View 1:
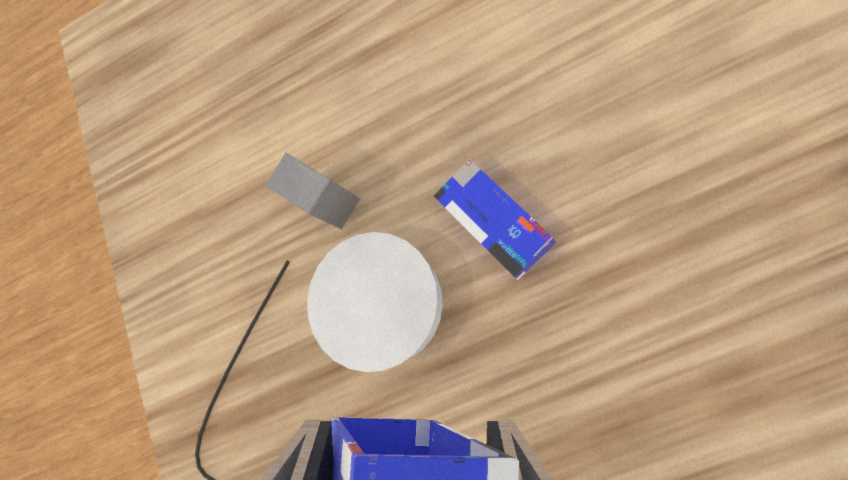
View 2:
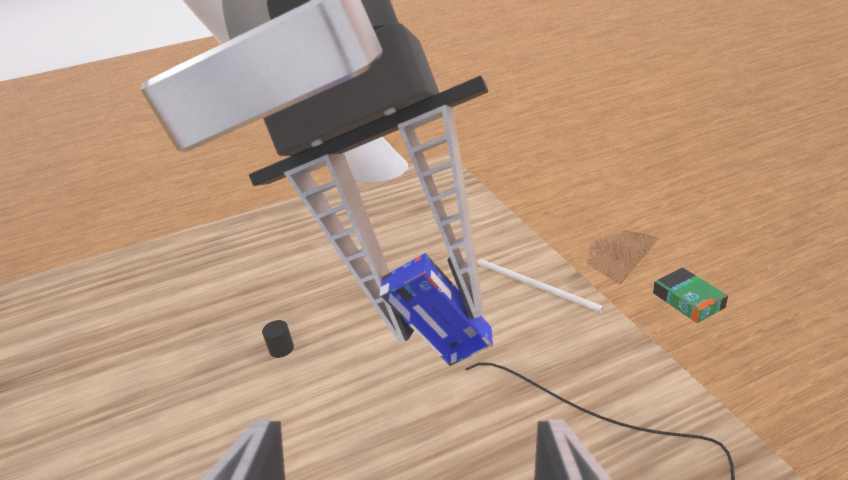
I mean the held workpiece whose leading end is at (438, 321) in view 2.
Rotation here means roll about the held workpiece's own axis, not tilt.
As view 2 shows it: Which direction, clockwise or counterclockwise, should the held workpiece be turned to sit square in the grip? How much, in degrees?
Clockwise, 12°

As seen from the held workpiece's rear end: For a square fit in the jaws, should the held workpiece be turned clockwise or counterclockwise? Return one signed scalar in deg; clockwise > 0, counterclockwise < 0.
-12

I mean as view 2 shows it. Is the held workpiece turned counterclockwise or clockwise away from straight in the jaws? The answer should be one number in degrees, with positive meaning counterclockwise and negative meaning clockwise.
12
